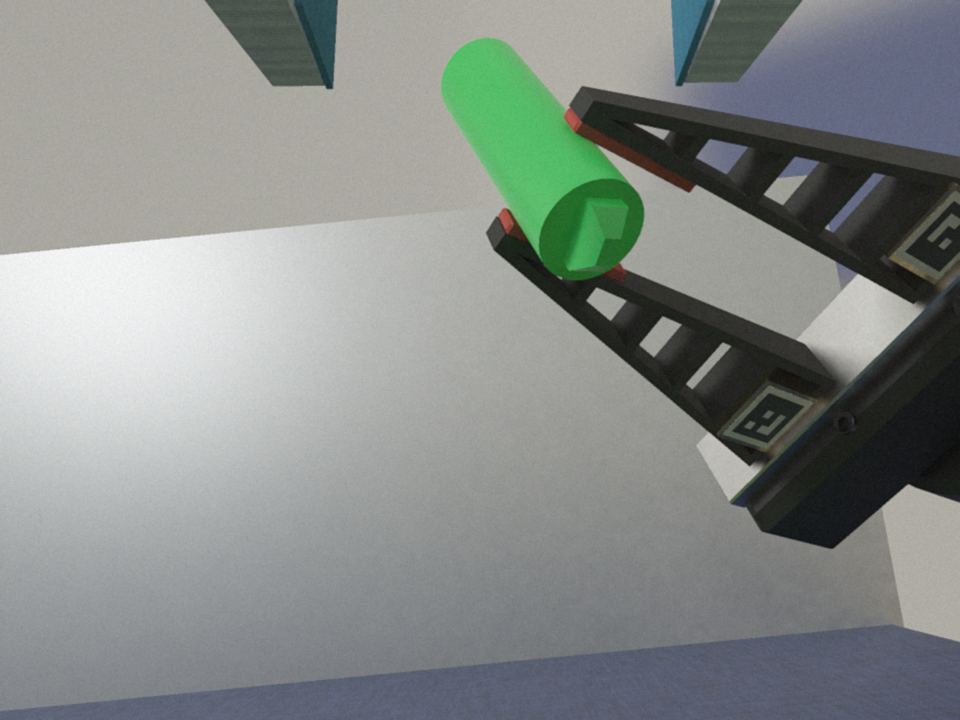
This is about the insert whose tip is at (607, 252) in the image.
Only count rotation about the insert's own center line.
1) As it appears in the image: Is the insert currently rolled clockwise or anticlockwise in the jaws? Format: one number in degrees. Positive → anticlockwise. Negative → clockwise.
18.5

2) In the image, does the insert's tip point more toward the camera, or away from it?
toward

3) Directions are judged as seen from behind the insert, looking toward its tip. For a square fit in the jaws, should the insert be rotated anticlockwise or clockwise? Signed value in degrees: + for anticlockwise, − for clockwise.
18.5

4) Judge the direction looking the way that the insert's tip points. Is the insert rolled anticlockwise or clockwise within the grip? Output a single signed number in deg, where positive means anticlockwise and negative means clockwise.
-18.5
